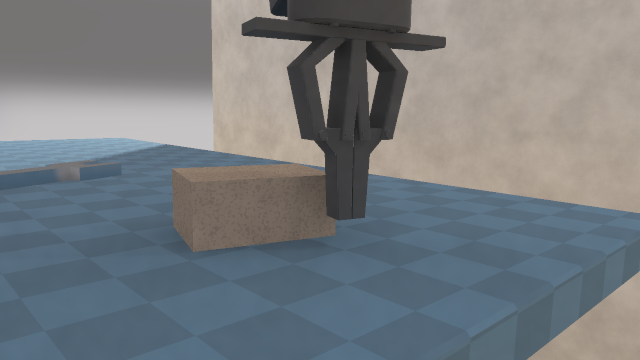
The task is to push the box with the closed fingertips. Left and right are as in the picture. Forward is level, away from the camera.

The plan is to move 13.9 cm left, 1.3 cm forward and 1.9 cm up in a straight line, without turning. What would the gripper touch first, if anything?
The box
